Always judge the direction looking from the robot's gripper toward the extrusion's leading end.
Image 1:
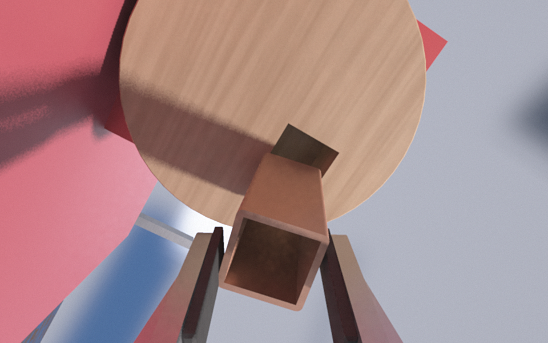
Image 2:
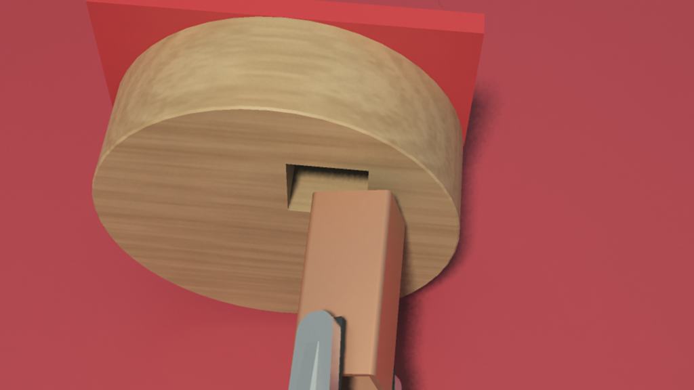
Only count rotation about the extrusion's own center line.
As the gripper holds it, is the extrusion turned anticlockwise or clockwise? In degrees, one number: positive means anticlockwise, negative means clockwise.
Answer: -15.8

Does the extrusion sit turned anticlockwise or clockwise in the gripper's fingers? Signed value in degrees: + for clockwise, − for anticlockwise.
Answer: 15.8
